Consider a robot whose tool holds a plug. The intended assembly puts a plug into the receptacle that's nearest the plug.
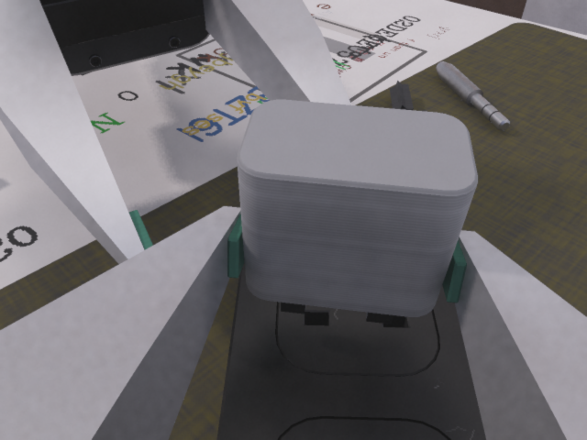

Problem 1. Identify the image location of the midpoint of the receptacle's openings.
[355, 318]
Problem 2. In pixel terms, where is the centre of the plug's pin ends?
[335, 312]
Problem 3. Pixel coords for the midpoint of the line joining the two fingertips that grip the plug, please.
[345, 235]
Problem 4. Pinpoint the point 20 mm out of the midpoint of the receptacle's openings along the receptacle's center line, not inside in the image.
[363, 269]
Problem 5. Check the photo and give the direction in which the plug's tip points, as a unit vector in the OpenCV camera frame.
[-0.02, 0.71, 0.70]
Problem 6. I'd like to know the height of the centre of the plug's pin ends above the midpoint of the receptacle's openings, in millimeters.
10.1
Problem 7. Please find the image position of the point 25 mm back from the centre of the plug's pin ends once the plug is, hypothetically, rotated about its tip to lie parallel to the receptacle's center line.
[342, 243]
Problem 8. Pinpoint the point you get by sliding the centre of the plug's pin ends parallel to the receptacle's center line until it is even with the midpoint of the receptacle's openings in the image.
[333, 335]
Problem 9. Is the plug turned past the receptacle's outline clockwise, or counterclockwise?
clockwise
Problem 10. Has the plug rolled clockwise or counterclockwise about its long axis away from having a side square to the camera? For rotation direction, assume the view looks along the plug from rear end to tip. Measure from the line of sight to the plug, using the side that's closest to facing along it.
Counterclockwise
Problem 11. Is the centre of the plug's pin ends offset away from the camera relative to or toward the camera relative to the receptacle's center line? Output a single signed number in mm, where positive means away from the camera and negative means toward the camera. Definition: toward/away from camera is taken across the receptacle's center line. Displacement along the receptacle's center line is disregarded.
-6.9
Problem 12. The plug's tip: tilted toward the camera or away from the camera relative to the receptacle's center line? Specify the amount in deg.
3.0° away
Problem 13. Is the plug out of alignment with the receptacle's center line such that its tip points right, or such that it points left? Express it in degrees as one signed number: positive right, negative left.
-0.8
